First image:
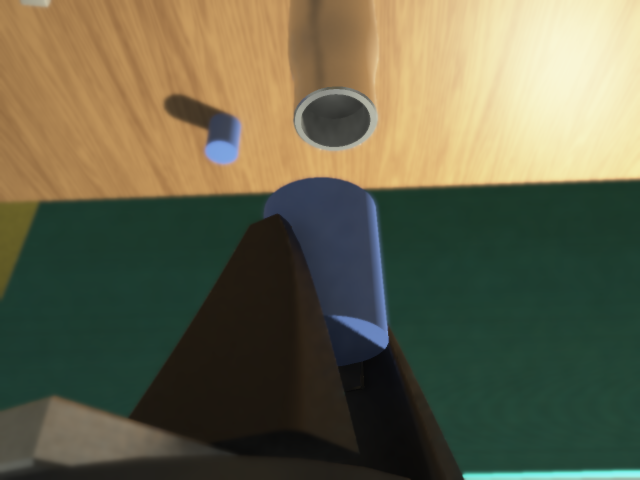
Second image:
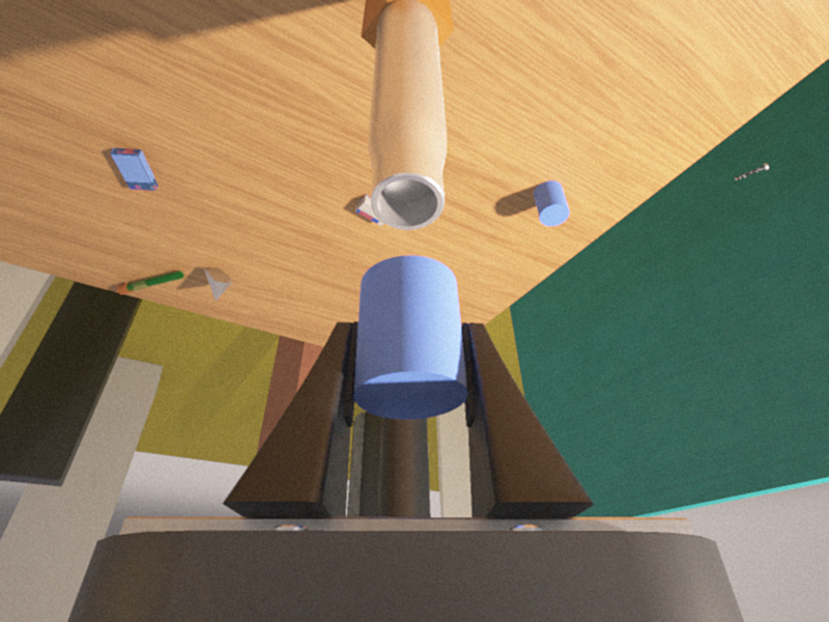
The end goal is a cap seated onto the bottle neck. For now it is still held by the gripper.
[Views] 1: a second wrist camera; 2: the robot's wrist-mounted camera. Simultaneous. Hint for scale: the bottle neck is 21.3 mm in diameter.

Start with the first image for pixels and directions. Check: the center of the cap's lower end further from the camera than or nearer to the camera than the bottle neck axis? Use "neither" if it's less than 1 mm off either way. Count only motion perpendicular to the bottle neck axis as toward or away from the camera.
further
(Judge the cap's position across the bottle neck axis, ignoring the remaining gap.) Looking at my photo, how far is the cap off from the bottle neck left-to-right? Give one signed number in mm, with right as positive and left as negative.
-4 mm
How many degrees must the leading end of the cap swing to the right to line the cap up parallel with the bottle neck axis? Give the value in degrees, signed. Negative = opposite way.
+1
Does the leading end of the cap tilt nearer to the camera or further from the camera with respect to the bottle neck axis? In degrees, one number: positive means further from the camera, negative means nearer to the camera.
-1
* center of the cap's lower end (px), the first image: (319, 212)
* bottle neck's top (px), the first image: (335, 122)
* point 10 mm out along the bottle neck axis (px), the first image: (336, 150)
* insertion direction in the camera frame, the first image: [-0.01, -0.82, 0.57]
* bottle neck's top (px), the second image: (407, 204)
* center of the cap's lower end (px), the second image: (408, 287)
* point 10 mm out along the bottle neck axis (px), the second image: (407, 228)
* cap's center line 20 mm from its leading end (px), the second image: (409, 353)
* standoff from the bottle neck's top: 27 mm
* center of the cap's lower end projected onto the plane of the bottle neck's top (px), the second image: (408, 217)
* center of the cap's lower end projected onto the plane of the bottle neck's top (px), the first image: (319, 130)
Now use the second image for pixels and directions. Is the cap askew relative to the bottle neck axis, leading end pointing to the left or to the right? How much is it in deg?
1 degree left
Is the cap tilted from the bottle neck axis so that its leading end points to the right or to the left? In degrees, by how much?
1 degree left
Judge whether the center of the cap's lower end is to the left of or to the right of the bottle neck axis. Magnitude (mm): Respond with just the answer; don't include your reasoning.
0 mm
